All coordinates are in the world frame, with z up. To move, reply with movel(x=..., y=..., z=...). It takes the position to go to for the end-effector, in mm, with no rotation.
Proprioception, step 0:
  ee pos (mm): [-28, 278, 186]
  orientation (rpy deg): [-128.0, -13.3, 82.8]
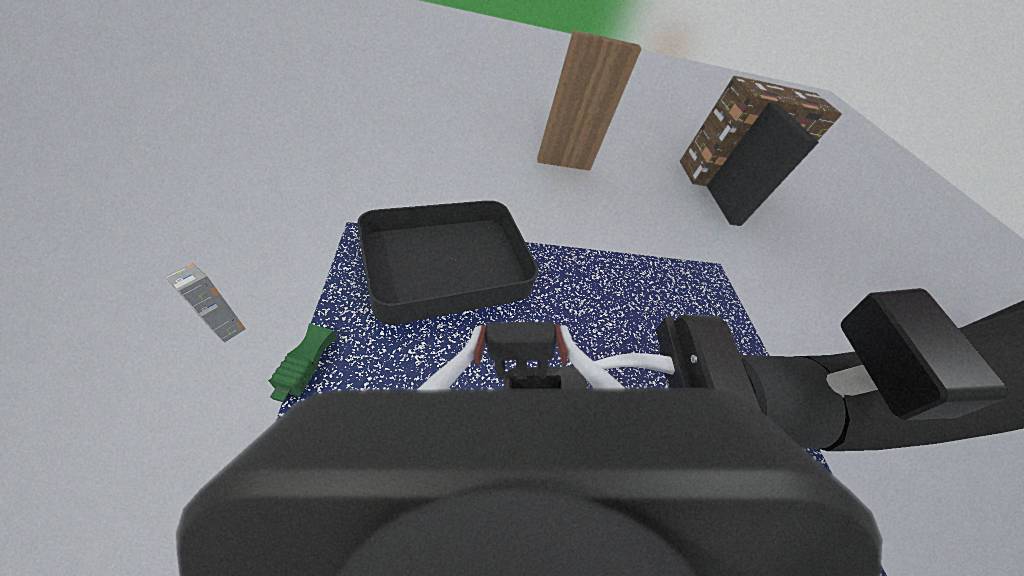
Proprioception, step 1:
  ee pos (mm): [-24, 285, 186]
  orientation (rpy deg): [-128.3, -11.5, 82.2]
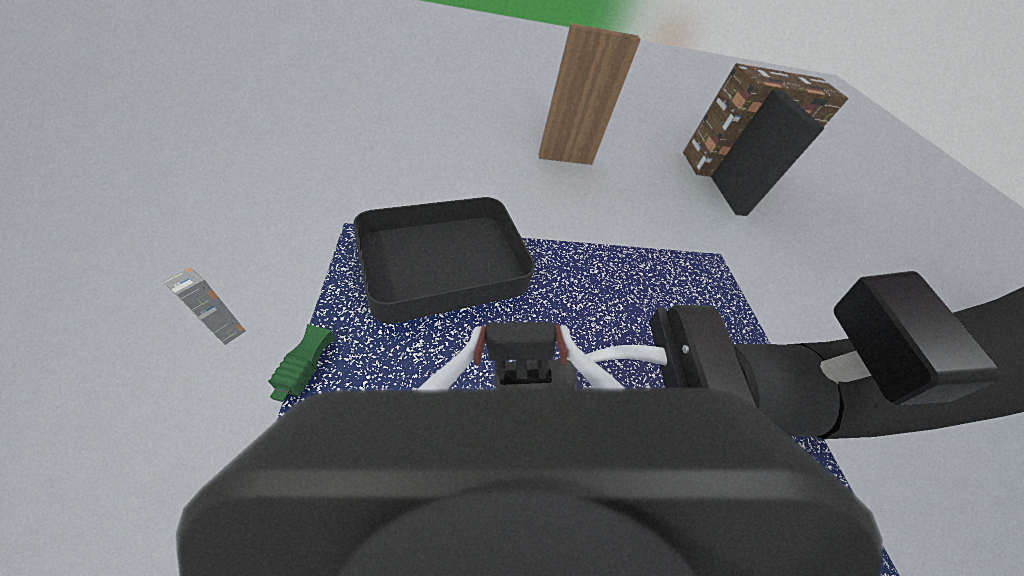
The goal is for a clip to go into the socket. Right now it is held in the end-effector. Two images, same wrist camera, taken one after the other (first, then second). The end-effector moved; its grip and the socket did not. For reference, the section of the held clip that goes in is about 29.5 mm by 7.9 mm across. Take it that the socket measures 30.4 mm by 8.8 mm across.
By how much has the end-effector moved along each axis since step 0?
[4, 7, 0]

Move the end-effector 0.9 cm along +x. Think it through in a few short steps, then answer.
Now at [-24, 285, 186]
Move by [9, 0, 0]
x: -24 + 9 = -15
y: 285 + 0 = 285
z: 186 + 0 = 186
=> movel(x=-15, y=285, z=186)
